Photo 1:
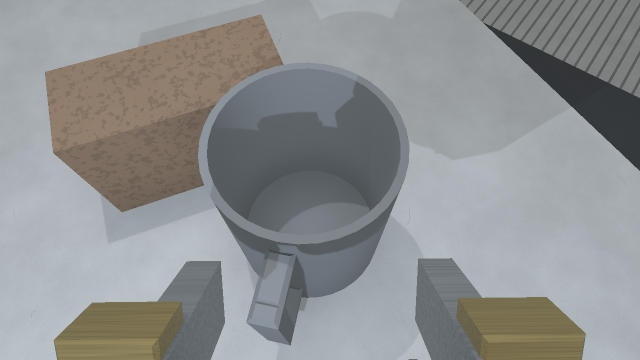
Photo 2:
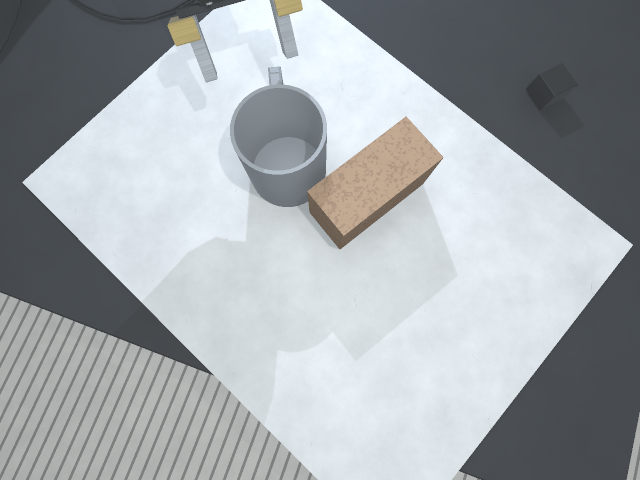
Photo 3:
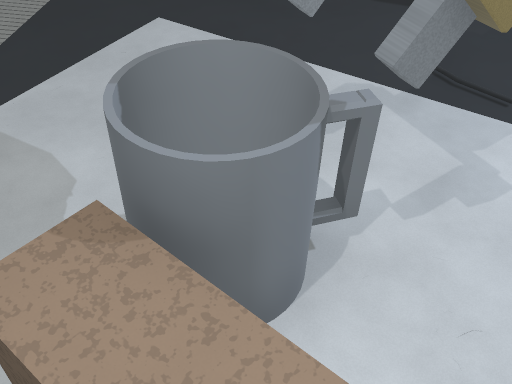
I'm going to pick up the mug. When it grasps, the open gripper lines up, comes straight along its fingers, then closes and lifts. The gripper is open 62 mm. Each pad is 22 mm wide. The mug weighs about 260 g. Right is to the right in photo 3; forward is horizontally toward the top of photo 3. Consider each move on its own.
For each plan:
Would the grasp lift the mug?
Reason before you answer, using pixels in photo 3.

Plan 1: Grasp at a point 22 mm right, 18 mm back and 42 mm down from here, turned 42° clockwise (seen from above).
Open fingertips: (375, 185) and (381, 104)
Their height above the table: 67 mm
Way in: clear.
The fingers overlap it by 8 mm from their tips.
They only catch its edge, so the first finger pushes it aside.
Answer: No.

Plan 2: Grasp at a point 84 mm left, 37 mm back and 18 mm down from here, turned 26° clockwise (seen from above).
Open fingertips: (136, 73) and (117, 164)
Their height above the table: 91 mm
Way in: a finger hits the mug at (183, 43).
Answer: No.

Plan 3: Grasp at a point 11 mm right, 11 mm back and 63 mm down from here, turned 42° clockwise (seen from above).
Open fingertips: (339, 208) and (351, 129)
Their height above the table: 46 mm
Way in: clear.
The fingers overlap it by 26 mm from their tips.
Width at the pads: 14 mm
Once gripped, the pads press on it head-on.
Weight: about 260 g
Center of mass: (233, 198)
The pads can hold that.
Answer: Yes.
